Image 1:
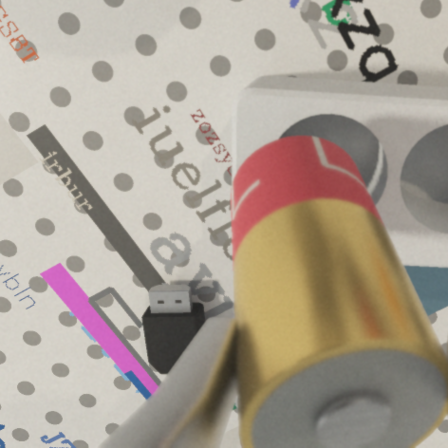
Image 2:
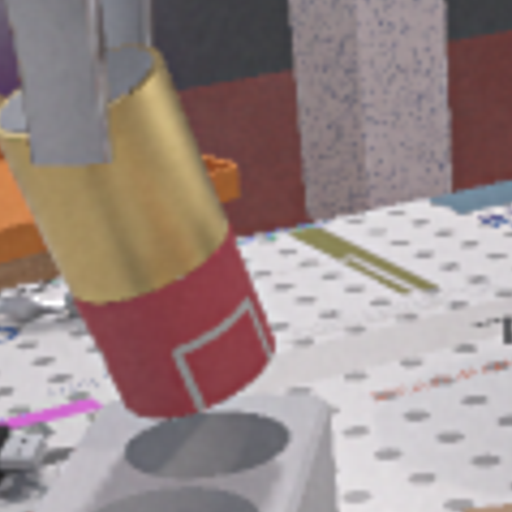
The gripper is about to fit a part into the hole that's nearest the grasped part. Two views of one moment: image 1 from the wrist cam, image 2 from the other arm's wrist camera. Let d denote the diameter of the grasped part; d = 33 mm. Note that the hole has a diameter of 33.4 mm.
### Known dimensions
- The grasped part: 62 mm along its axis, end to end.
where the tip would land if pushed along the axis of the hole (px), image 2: [205, 428]
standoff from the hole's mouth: 12.6 mm
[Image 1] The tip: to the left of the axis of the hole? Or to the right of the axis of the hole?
left
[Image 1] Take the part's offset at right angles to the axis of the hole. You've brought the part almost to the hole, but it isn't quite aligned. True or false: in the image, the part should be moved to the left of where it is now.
False
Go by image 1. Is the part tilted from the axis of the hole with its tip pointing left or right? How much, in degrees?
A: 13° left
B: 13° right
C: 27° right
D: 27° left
A
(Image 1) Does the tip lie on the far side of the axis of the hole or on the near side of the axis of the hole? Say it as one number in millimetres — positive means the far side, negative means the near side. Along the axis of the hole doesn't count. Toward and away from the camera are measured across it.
2.2
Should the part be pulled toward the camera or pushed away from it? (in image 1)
pulled
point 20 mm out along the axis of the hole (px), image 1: [327, 198]
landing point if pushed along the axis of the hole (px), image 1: [300, 177]
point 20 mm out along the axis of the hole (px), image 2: [195, 348]
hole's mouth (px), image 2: [207, 443]
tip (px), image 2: [198, 370]
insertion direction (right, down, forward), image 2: [0.09, 0.88, 0.47]
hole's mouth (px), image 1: [328, 172]
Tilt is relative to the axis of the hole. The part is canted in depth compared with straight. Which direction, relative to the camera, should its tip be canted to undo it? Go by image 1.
Away from the camera
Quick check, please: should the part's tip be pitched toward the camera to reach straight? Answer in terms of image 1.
No
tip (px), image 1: [297, 192]
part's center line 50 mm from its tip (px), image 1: [337, 356]
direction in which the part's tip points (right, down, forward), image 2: [0.33, 0.73, 0.59]
